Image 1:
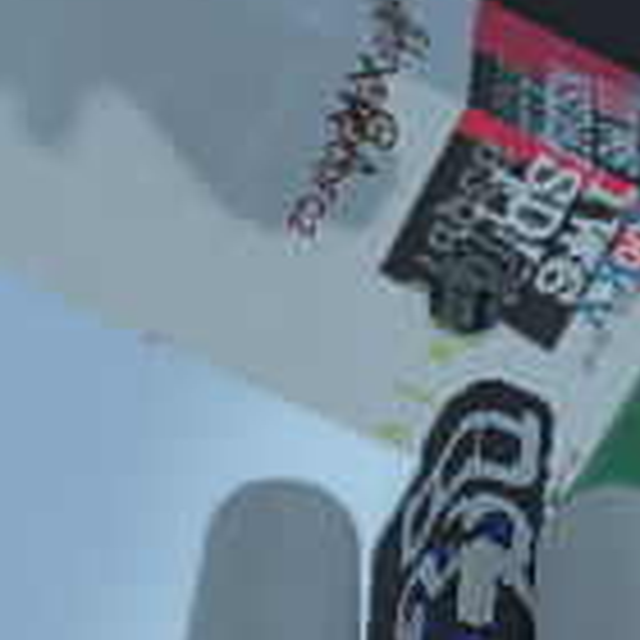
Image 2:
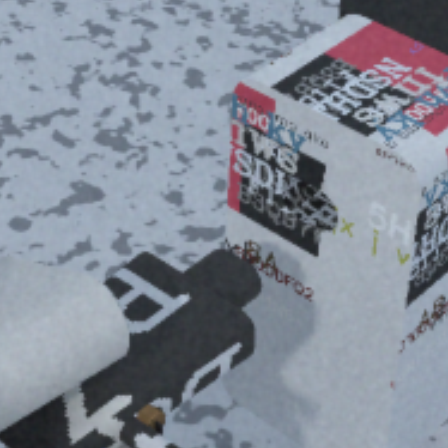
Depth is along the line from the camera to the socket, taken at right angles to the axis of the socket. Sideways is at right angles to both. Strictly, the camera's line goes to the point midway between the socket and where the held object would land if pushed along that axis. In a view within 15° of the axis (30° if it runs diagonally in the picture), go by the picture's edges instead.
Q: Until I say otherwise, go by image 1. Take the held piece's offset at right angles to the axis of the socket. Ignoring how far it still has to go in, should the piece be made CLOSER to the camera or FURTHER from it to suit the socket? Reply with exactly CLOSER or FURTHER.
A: CLOSER
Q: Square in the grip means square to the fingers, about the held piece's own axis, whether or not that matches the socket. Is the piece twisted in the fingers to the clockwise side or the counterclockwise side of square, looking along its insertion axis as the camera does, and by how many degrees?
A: the clockwise side, 25 degrees
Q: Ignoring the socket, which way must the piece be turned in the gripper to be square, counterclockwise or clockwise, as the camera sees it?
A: It must be turned counterclockwise in the gripper.
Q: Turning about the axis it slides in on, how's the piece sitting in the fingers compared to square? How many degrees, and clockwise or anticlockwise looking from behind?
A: 25 degrees clockwise
